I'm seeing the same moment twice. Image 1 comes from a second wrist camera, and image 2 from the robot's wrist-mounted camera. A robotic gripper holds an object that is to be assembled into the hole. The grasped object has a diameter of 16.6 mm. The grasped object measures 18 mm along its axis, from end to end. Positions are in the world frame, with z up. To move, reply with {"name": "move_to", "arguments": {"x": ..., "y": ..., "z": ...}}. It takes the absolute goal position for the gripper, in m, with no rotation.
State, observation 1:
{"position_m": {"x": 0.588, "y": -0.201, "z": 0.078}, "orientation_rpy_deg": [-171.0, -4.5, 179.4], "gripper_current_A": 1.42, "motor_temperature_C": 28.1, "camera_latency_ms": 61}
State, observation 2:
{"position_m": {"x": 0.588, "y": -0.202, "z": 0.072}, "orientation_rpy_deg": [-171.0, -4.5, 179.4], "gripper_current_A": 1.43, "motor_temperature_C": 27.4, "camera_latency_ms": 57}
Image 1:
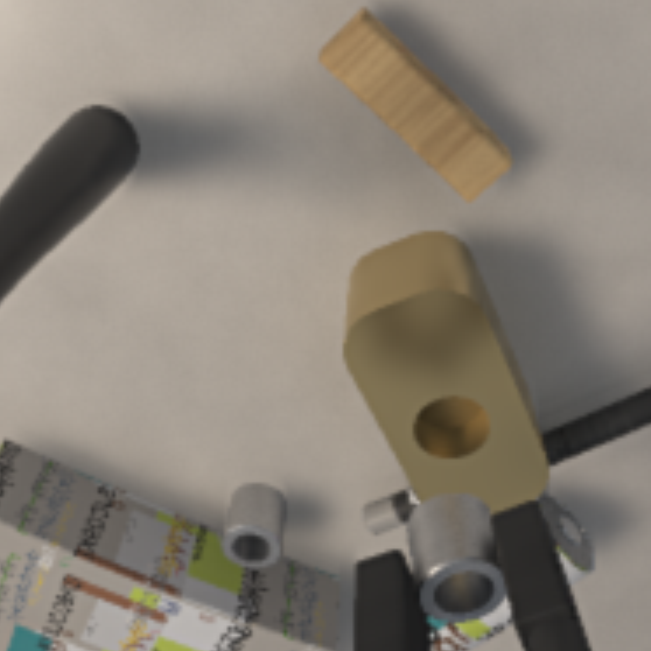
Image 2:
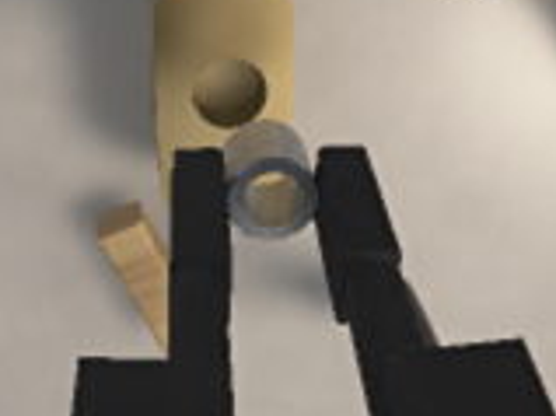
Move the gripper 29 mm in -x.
{"name": "move_to", "arguments": {"x": 0.559, "y": -0.202, "z": 0.072}}

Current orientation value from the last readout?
[-171.0, -4.5, 179.4]
